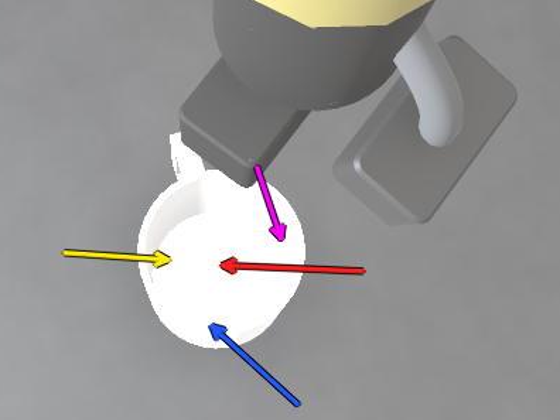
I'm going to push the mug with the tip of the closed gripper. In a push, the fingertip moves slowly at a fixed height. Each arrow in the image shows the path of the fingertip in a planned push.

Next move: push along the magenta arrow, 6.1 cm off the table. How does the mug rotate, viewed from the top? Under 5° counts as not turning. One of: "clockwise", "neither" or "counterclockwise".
clockwise
